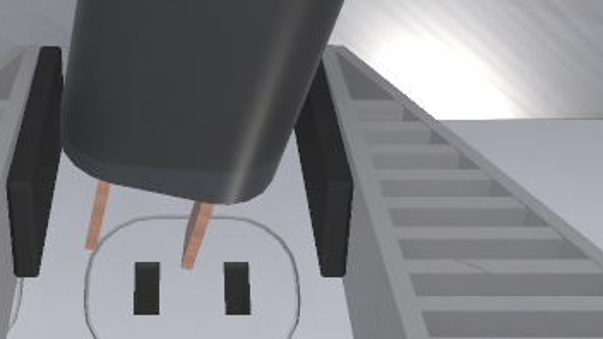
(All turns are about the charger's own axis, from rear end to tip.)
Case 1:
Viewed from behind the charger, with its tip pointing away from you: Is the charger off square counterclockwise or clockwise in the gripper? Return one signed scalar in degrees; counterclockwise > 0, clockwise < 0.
-7
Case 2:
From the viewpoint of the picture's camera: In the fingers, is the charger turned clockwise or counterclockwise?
Clockwise
